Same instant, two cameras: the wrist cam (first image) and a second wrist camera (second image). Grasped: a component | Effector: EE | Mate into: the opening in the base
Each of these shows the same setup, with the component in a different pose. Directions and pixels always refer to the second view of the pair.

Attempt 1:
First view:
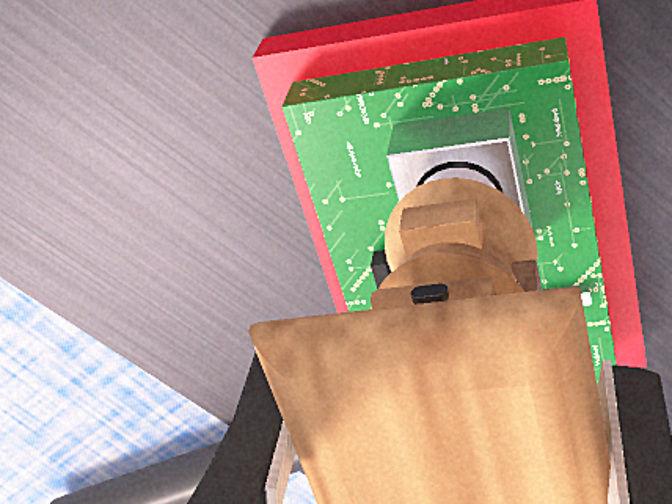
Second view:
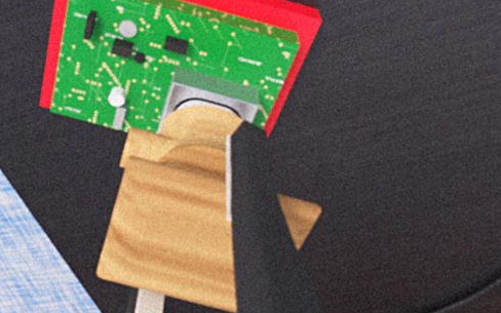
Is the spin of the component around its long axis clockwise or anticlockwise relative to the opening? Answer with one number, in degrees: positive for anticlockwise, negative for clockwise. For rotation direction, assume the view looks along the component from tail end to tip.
0
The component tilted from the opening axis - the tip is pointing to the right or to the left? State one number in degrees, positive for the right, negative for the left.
0
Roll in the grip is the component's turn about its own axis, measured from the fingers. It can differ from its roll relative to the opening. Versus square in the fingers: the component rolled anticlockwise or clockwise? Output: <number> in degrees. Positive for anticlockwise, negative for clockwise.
14

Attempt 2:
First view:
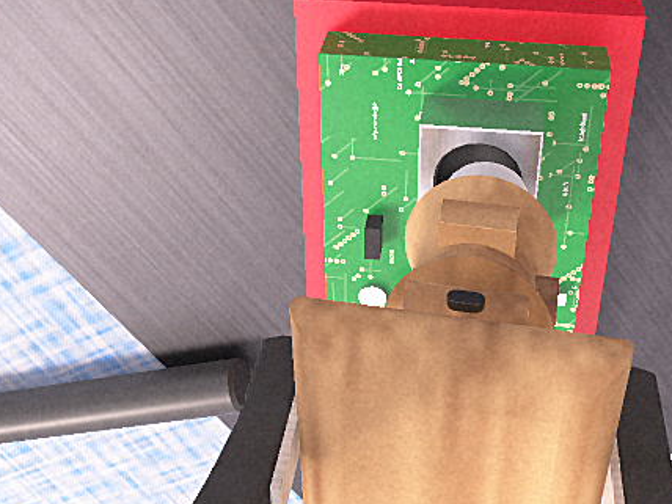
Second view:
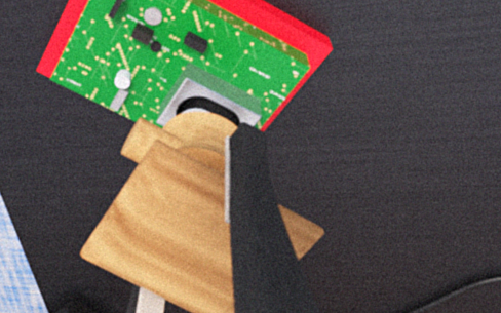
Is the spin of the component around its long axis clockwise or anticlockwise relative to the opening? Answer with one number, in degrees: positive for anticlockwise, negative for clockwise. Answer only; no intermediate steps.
0
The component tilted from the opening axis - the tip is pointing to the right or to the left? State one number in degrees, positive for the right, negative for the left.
1
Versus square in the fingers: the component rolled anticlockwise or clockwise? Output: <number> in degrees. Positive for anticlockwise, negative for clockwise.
0
